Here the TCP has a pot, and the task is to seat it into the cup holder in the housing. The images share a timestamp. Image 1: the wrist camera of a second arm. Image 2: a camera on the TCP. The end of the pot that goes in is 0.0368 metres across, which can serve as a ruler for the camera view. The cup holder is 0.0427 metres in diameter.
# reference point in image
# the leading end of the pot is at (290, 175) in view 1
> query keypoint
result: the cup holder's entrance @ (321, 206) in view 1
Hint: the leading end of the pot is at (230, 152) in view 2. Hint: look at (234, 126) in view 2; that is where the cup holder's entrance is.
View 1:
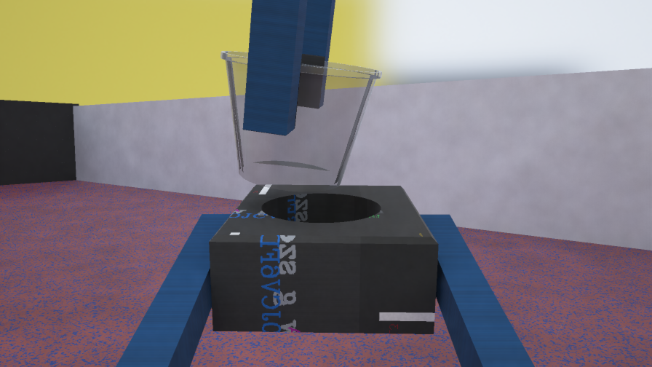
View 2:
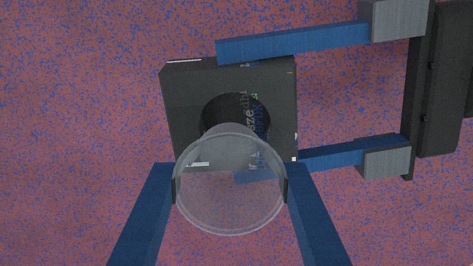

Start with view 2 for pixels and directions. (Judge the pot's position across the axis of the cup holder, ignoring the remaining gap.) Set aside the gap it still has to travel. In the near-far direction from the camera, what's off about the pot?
It's too far from the camera.
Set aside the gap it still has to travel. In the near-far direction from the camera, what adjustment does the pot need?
Move it nearer the camera.
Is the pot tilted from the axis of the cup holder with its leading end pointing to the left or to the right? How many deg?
Left, 3°
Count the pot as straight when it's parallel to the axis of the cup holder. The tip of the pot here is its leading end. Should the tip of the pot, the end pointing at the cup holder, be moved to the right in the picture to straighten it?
Yes
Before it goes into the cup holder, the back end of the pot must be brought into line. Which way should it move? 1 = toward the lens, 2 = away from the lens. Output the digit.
2
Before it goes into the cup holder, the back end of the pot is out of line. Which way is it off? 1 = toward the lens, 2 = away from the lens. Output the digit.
1
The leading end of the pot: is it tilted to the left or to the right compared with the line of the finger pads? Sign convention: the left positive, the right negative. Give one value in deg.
0
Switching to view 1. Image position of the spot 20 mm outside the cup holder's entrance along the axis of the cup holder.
(321, 150)
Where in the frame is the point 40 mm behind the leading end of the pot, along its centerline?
(302, 62)
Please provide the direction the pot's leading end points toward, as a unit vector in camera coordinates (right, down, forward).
[-0.12, 0.95, 0.28]
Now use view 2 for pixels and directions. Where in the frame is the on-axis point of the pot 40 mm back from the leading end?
(229, 186)
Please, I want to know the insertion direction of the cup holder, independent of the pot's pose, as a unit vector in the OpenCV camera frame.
[0.04, -0.46, 0.89]
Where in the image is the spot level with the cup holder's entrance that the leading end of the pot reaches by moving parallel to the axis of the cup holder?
(231, 144)
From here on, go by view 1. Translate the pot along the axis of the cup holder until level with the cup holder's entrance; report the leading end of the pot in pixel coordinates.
(290, 203)
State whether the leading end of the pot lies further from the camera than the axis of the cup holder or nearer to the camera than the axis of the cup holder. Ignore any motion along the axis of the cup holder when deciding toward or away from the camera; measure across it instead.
Further
